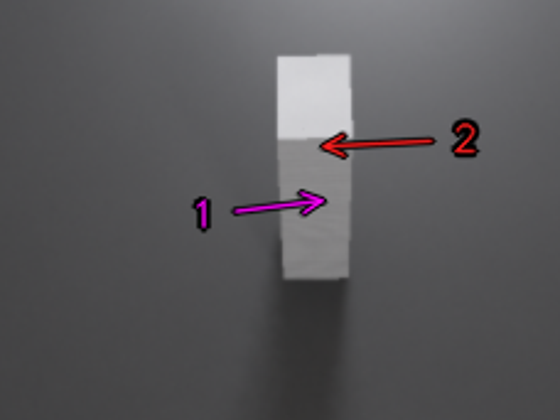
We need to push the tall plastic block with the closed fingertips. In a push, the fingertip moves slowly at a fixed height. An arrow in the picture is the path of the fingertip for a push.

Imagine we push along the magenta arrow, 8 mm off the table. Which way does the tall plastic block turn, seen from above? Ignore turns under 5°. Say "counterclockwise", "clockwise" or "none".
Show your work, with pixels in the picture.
The push goes from (235, 211) to (321, 200).
In the picture, it goes mostly right.
The center of mass is at (314, 173). Projected to the push's height, it's at (315, 229).
The push's line passes above the center of mass.
Pushing right, above the center of mass, turns it clockwise.
Answer: clockwise
